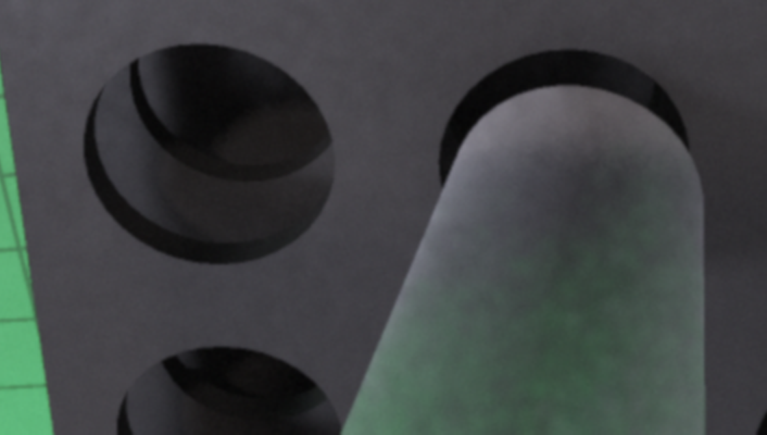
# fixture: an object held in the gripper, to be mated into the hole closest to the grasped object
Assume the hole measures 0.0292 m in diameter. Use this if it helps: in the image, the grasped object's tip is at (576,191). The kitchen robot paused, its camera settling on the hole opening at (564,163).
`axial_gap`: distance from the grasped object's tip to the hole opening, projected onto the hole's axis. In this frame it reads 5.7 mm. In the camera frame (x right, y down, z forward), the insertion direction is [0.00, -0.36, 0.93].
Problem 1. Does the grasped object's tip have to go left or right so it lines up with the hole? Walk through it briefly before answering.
Tip at (576,191), hole at (564,163)
Gap along the axis ≈ 5.7 mm
Pushed straight in, it lands at (571,165)
Its miss has a component of 7.3 px right
Scale that way ≈ 8.63 px/mm
Offset = 7.3 / 8.63 = 0.8 mm
Answer: Left

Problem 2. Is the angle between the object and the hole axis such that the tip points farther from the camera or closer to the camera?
Farther

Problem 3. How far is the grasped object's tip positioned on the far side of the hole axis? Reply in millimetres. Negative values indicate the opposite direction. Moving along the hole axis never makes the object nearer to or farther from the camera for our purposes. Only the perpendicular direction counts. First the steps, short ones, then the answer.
Tip at (576,191), hole at (564,163)
Gap along the axis ≈ 5.7 mm
Pushed straight in, it lands at (571,165)
Its miss has a component of 3.4 px farther from the camera
Scale that way ≈ 7.54 px/mm
Offset = 3.4 / 7.54 = 0.5 mm
Answer: 0.5

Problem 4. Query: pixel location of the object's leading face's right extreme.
(684,183)

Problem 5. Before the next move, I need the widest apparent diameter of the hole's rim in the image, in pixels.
251 px

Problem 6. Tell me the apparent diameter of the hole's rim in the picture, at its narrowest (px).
219 px

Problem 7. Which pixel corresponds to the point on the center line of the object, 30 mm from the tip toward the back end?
(541,366)

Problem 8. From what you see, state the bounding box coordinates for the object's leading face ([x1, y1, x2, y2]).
[472, 94, 685, 282]

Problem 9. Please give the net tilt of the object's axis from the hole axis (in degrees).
11°
